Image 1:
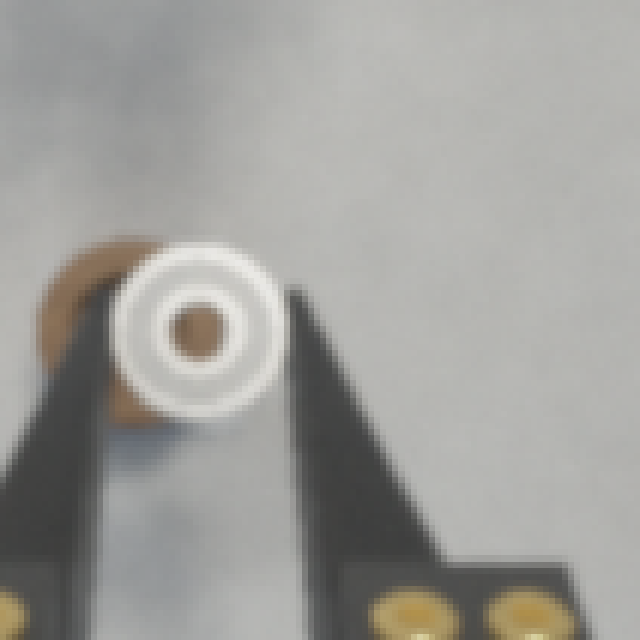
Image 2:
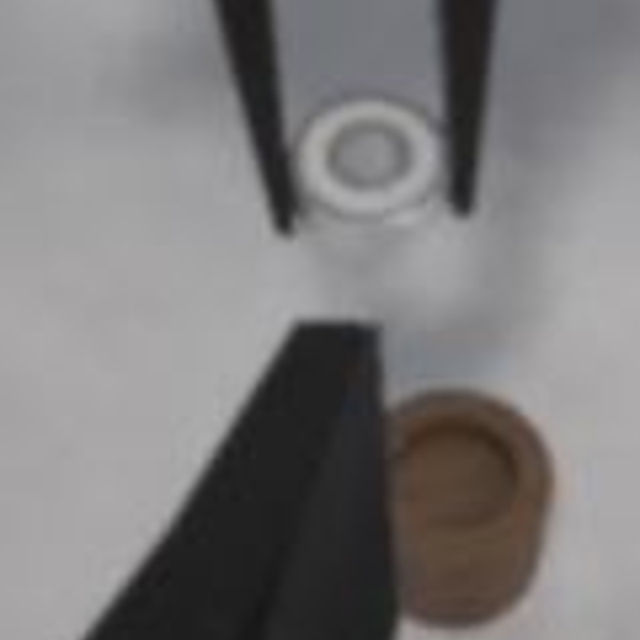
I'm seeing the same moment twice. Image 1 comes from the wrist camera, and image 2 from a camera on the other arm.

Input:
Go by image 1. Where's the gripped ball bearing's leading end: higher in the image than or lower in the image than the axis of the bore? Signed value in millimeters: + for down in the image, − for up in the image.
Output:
6.7

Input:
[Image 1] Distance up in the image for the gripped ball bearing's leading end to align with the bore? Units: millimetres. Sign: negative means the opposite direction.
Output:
6.7

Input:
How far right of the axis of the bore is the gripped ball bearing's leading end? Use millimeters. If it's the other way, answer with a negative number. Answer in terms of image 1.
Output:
12.3

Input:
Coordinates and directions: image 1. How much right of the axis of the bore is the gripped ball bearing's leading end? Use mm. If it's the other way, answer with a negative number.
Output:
12.3

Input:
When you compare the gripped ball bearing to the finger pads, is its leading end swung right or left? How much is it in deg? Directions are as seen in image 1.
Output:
0°
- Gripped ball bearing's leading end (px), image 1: (199, 337)
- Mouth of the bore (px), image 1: (129, 331)
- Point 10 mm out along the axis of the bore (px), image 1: (126, 326)
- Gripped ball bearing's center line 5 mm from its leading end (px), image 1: (199, 333)
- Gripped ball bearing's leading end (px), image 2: (370, 189)
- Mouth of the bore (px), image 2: (455, 474)
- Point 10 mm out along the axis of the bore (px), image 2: (457, 446)
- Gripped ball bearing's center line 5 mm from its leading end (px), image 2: (369, 167)
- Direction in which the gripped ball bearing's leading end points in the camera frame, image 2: [-0.11, 0.47, 0.88]
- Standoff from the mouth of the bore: 71.9 mm
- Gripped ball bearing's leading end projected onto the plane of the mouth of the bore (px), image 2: (374, 447)
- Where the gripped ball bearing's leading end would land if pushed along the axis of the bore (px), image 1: (201, 369)
